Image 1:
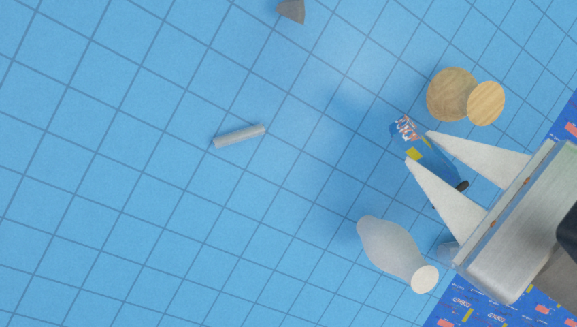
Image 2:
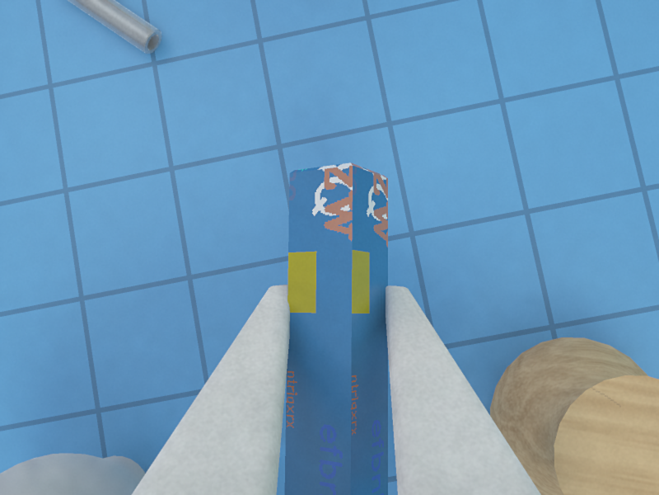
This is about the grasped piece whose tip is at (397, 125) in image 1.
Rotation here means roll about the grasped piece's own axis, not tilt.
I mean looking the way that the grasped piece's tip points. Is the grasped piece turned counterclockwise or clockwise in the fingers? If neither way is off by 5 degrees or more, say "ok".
counterclockwise
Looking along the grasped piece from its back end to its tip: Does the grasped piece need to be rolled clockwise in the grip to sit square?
yes
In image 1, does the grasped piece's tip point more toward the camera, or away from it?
toward
